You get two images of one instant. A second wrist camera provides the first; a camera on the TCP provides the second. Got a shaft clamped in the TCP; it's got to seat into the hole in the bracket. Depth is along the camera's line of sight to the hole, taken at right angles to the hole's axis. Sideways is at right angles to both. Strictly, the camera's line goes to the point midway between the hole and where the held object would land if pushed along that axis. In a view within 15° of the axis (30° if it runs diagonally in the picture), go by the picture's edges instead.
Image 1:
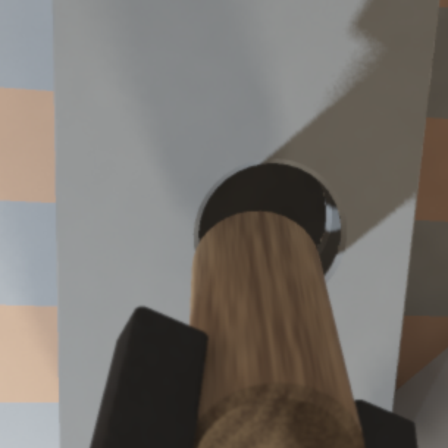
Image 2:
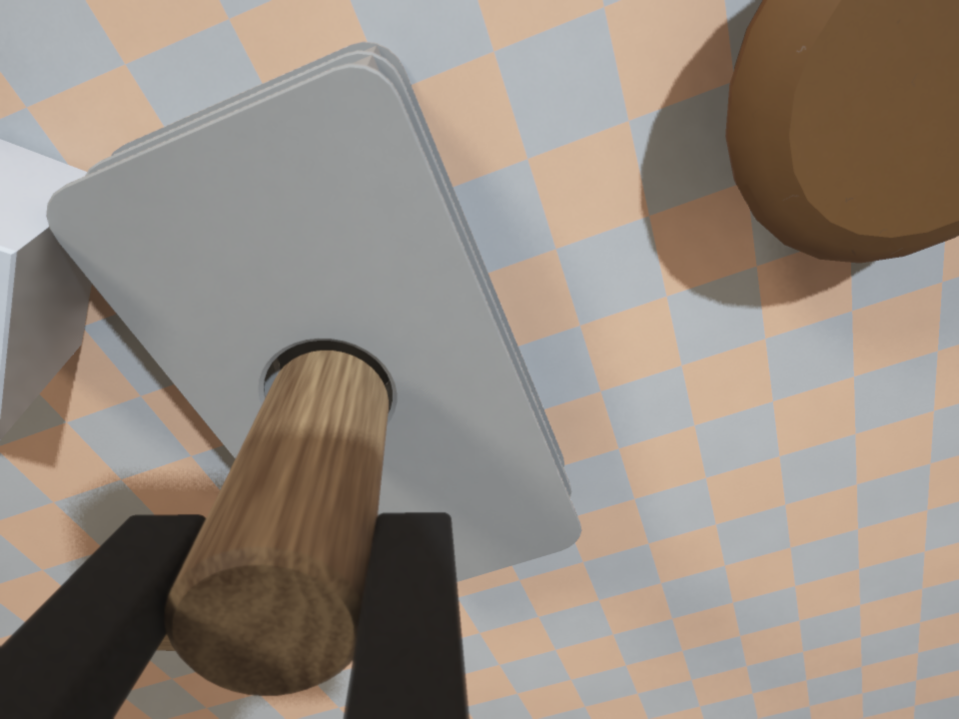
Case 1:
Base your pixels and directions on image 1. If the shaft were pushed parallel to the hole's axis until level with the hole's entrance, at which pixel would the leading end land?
(250, 255)

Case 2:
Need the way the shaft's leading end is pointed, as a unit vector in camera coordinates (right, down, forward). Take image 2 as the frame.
[-0.08, -0.40, 0.91]

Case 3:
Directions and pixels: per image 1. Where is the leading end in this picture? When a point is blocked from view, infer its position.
(256, 268)

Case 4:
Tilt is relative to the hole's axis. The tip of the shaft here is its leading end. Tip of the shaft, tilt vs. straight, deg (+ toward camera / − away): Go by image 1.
5.7°

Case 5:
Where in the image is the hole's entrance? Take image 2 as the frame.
(328, 396)

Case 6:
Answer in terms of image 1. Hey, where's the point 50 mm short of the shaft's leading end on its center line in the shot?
(269, 405)

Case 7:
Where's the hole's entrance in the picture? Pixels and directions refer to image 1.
(271, 235)

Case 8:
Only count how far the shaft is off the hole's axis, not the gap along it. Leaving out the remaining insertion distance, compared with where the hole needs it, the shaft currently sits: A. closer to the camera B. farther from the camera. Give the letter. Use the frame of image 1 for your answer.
B

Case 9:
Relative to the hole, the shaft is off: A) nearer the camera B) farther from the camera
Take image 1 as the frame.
B

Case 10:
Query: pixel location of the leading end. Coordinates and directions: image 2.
(330, 401)

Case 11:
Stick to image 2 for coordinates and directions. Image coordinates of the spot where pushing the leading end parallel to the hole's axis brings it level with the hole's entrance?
(335, 377)

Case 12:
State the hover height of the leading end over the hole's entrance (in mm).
9.3 mm

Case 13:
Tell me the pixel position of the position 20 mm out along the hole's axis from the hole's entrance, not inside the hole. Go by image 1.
(286, 262)

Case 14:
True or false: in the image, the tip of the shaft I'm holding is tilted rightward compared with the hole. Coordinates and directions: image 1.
True

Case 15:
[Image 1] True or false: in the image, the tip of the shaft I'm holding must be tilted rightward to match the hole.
False

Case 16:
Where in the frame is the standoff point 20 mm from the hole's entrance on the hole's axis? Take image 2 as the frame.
(316, 452)

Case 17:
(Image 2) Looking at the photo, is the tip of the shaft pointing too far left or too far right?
It's pointing too far right.

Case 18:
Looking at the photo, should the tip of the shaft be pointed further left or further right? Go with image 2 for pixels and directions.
It should be pointed further left.
